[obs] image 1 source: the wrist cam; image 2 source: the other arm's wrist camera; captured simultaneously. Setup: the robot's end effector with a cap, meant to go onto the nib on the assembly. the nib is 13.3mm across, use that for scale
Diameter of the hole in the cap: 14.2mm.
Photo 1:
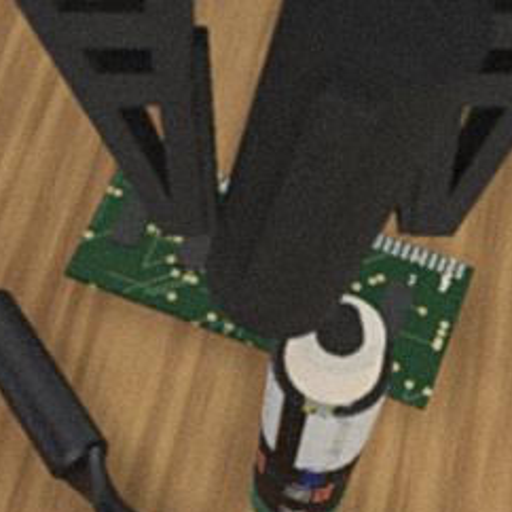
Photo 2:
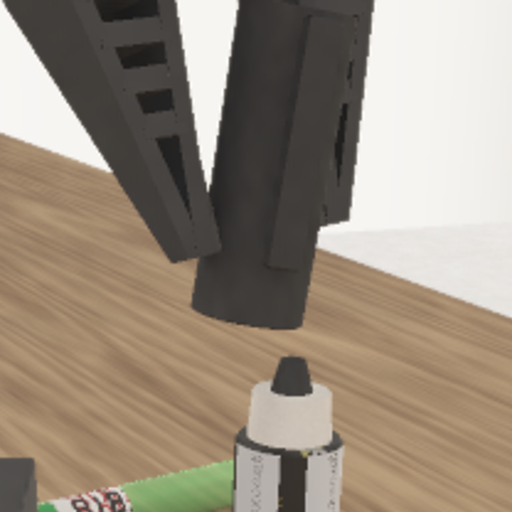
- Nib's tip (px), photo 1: (345, 315)
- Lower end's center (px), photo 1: (273, 277)
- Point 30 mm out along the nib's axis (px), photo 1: (388, 160)
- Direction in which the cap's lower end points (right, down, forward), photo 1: [-0.24, 0.29, 0.93]
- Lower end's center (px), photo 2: (246, 317)
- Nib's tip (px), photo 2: (293, 359)
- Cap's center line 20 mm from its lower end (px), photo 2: (269, 178)
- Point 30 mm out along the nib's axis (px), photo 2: (303, 156)
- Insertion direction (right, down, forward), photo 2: [-0.04, 0.91, 0.41]
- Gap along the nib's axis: 7.7 mm
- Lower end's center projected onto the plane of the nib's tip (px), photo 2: (244, 368)
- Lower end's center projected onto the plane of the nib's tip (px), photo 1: (269, 310)
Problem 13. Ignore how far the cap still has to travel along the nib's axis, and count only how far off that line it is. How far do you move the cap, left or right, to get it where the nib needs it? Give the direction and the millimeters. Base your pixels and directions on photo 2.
7.3 mm right
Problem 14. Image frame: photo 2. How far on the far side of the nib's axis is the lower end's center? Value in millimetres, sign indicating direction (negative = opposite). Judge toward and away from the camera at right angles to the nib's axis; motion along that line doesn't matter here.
-6.3
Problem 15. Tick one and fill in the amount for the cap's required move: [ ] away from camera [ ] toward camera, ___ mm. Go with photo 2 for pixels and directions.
Away from camera, 6.3 mm
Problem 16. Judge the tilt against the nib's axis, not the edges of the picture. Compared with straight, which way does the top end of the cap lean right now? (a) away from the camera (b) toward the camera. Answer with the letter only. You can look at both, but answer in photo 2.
a
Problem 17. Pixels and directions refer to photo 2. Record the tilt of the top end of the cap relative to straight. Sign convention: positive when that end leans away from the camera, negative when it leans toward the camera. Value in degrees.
5°
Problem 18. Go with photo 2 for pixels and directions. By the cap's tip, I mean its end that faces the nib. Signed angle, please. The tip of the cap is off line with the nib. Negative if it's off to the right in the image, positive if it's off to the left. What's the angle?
7°
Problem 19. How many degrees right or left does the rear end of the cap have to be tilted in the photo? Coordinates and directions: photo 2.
7° left.
